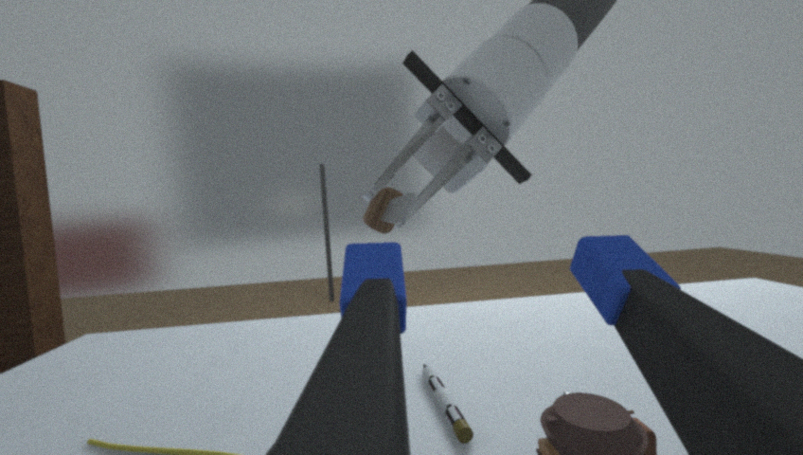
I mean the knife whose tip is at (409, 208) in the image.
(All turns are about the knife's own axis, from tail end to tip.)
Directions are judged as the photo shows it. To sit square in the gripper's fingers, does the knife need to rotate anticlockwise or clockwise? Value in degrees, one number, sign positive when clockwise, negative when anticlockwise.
17.4

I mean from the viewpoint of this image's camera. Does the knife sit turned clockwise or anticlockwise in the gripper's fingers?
Anticlockwise
